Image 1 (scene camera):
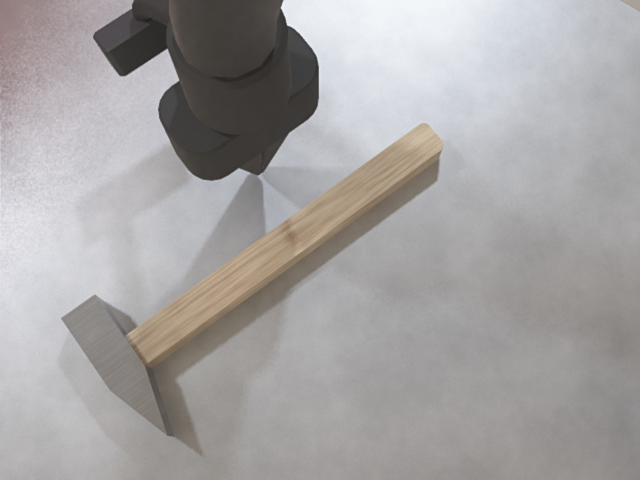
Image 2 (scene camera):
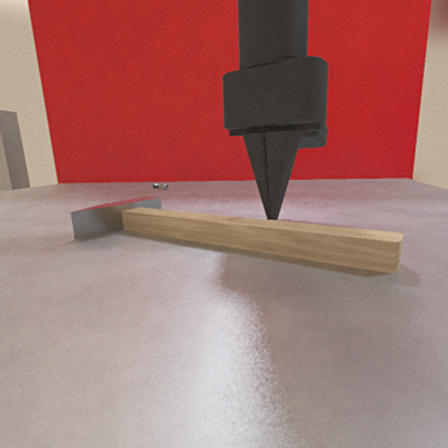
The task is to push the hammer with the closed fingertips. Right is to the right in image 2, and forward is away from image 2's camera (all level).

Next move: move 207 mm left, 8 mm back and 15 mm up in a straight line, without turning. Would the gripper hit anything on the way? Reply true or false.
true
